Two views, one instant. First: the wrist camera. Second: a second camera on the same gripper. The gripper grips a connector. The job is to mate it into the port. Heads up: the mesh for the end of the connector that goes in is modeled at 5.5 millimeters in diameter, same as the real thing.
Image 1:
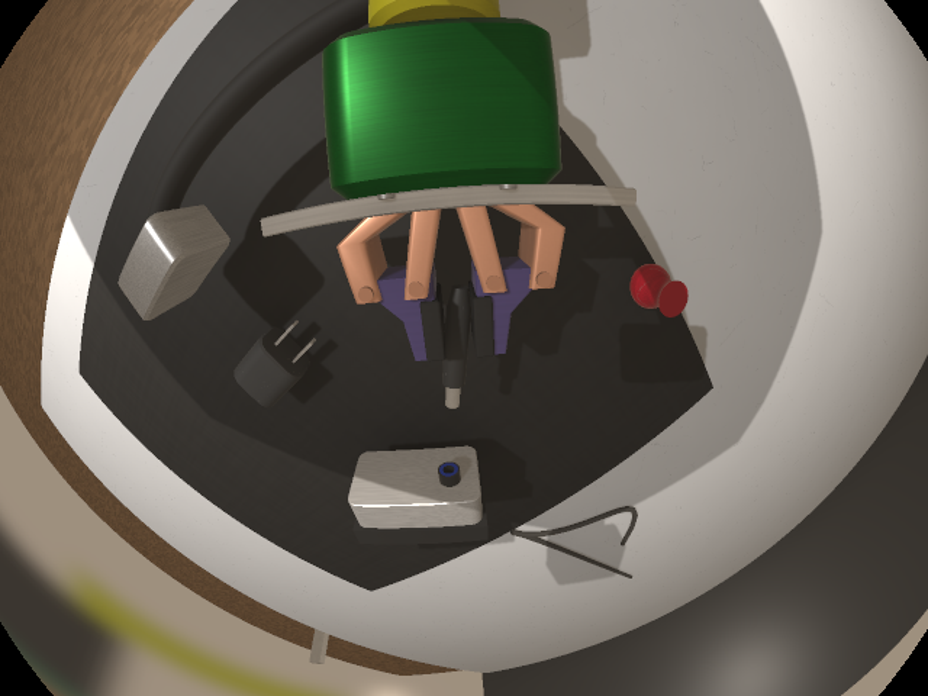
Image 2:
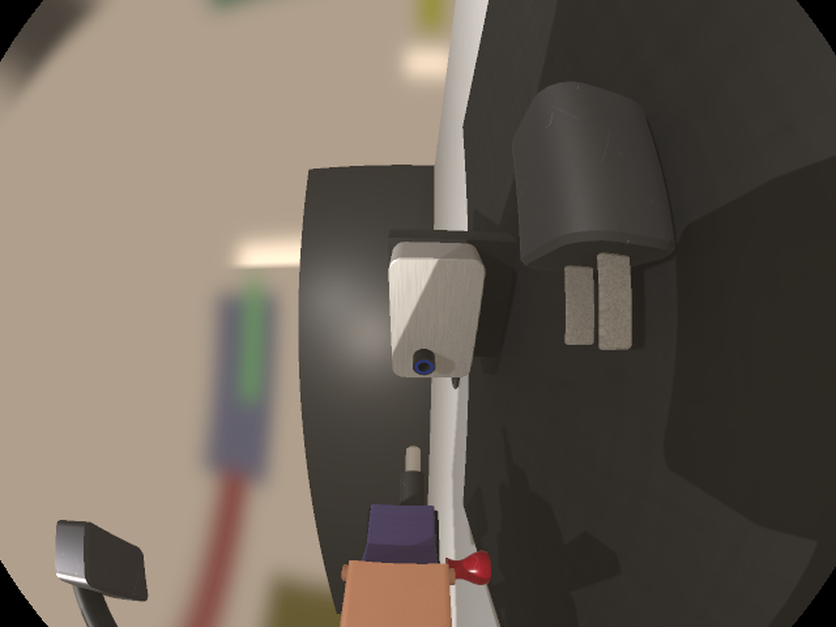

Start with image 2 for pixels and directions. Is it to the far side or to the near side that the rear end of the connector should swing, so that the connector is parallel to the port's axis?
near side
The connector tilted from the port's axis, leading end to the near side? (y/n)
yes
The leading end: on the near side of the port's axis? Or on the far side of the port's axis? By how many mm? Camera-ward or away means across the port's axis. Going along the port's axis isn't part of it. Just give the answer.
far side, 5.2 mm
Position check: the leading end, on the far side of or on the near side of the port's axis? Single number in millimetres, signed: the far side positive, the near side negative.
+5.2
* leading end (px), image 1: (452, 406)
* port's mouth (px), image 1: (448, 469)
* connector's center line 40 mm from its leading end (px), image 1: (458, 310)
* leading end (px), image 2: (413, 448)
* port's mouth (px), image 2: (424, 367)
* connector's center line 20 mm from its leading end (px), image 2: (412, 497)
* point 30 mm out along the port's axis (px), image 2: (424, 418)
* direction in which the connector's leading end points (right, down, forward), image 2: [0.00, -0.65, 0.76]
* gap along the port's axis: 40.5 mm
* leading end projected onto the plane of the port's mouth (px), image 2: (414, 375)
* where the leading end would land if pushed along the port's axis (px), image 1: (460, 475)
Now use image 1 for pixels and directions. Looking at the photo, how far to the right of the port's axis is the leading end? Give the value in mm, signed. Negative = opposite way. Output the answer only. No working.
+5.0
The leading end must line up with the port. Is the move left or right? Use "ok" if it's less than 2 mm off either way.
left
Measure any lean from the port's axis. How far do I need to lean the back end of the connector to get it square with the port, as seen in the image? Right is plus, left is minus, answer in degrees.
-8°
